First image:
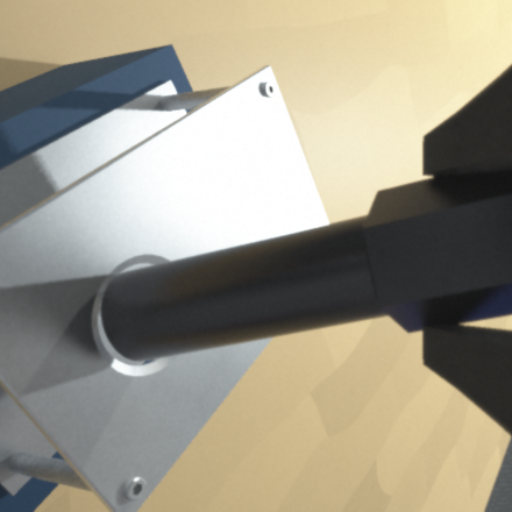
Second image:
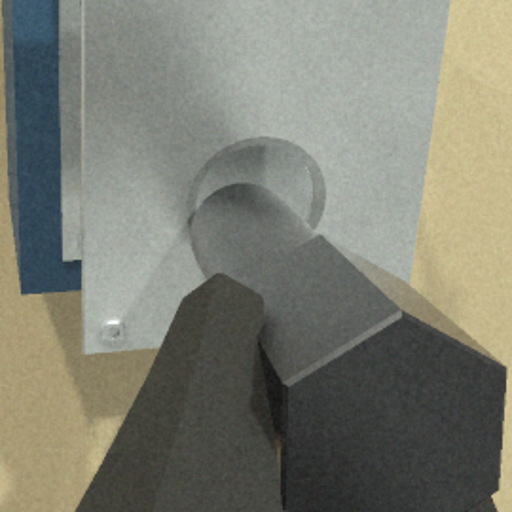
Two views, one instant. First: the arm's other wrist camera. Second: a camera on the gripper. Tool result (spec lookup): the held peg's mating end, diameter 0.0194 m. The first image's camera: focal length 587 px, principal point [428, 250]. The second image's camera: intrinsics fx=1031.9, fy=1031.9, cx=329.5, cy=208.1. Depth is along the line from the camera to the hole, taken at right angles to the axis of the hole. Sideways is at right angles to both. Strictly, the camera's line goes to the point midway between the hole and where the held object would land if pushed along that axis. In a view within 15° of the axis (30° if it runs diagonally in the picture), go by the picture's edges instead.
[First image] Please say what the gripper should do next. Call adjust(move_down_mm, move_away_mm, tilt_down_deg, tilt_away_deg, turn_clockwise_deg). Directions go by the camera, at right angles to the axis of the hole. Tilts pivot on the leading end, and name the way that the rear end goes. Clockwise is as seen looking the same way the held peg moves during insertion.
adjust(-0.7, 5.8, 13, -6, 0)
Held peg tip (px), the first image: [132, 316]
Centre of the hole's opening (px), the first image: [147, 314]
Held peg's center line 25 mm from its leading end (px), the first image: [233, 295]
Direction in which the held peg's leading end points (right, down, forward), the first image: [-0.94, 0.20, 0.26]
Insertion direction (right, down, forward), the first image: [-0.92, 0.00, 0.40]
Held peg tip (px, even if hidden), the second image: [241, 232]
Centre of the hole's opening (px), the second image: [257, 204]
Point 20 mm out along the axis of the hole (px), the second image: [287, 252]
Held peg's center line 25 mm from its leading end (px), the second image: [266, 267]
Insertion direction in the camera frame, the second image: [-0.32, -0.42, 0.85]
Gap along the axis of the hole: 2.1 mm
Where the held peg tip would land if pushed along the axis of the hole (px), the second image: [238, 227]
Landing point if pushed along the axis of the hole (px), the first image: [125, 316]
